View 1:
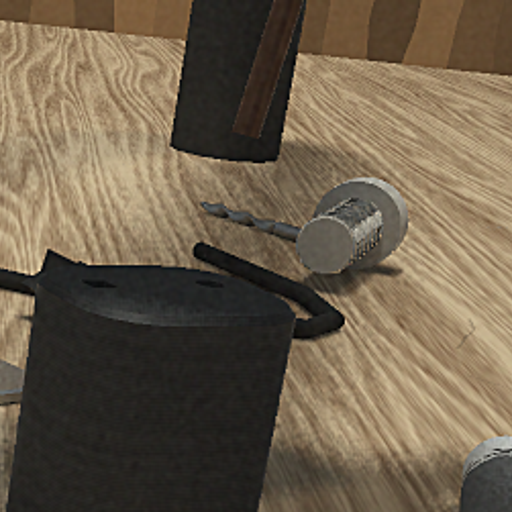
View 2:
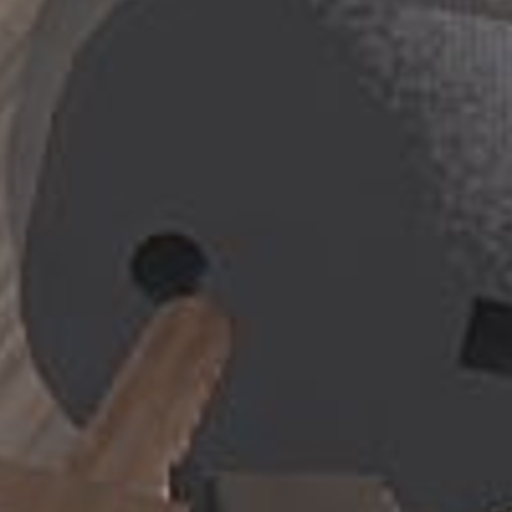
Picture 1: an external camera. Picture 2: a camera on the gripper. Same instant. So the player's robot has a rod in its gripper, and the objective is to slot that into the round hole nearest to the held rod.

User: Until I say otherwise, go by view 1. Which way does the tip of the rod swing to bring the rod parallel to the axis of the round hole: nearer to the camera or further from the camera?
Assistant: further
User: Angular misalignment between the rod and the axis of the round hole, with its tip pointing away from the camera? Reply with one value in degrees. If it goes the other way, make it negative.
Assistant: -7.1
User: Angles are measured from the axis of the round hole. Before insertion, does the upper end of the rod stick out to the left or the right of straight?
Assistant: right
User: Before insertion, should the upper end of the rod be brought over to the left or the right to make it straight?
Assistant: left
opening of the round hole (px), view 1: [210, 283]
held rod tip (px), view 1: [245, 135]
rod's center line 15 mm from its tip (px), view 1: [278, 31]
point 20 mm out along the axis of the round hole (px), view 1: [233, 149]
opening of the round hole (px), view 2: [168, 269]
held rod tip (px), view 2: [189, 338]
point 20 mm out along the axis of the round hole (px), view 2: [198, 348]
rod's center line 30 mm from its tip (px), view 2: [107, 492]
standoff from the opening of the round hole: 22.3 mm
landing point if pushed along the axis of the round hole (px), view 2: [156, 250]
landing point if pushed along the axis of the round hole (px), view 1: [218, 285]
